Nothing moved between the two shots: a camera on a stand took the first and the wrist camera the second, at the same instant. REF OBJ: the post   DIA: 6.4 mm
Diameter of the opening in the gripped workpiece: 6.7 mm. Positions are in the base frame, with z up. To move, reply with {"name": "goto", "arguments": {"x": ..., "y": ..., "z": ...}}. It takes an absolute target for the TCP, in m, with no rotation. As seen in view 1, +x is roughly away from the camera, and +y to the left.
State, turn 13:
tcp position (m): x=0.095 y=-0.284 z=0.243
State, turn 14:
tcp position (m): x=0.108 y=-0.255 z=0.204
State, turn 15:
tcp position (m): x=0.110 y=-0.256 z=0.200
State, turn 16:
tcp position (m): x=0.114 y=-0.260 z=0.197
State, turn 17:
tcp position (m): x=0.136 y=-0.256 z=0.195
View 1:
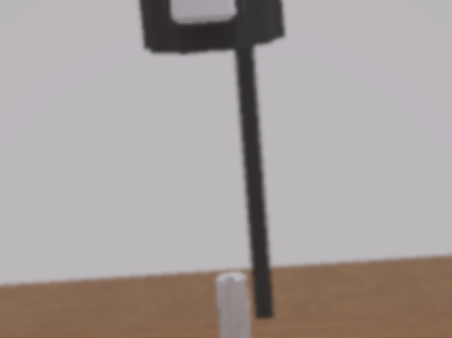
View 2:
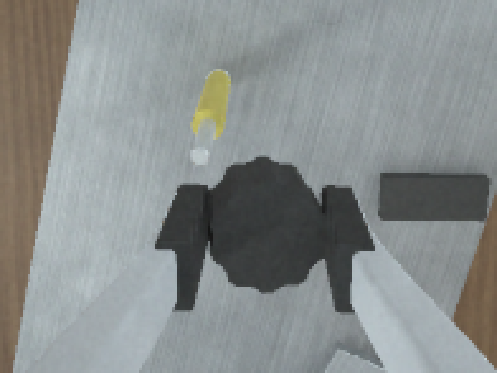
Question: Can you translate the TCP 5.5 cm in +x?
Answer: {"name": "goto", "arguments": {"x": 0.191, "y": -0.256, "z": 0.195}}
